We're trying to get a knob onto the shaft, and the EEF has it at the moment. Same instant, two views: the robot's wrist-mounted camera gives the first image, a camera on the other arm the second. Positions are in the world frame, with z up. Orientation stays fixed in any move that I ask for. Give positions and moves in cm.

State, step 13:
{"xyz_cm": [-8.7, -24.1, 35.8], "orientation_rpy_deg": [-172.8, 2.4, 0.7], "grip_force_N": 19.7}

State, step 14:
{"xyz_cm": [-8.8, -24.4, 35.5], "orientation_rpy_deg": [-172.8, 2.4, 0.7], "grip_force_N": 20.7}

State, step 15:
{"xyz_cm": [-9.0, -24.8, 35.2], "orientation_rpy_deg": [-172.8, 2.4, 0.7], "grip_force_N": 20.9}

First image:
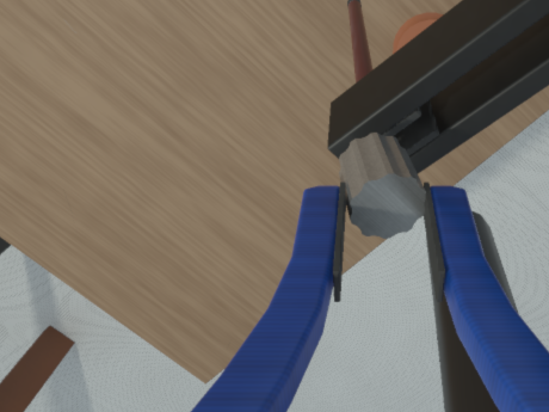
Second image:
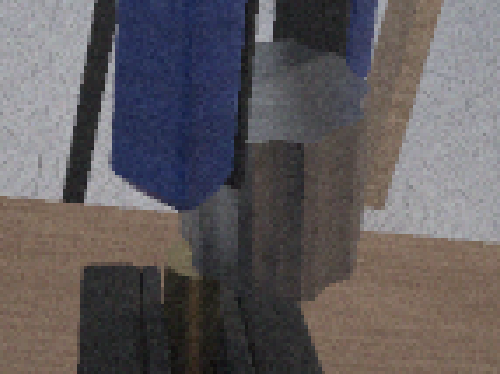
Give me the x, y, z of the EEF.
[-9.0, -24.8, 35.2]
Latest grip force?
20.9 N
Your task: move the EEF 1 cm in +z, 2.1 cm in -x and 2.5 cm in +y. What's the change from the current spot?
[-2.1, 2.5, 1.0]
